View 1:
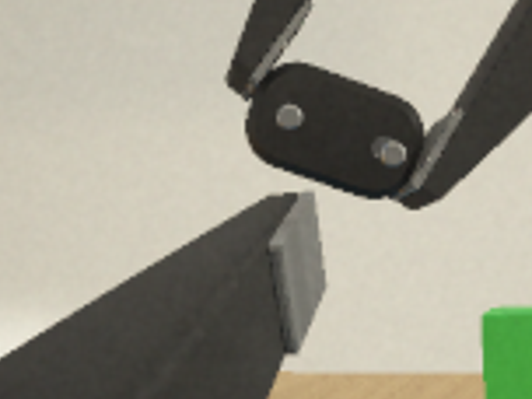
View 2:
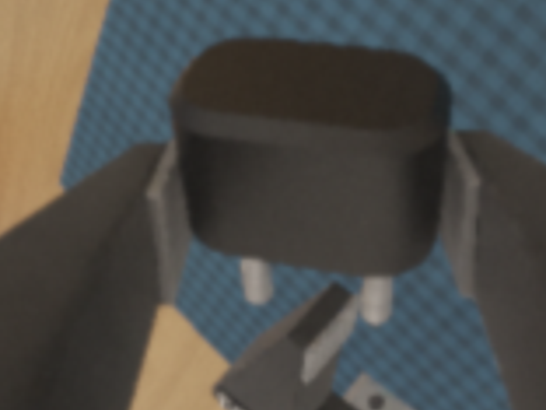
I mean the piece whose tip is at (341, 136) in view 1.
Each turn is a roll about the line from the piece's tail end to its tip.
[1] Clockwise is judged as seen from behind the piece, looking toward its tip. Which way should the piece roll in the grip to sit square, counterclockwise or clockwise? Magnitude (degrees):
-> Counterclockwise, 15 degrees
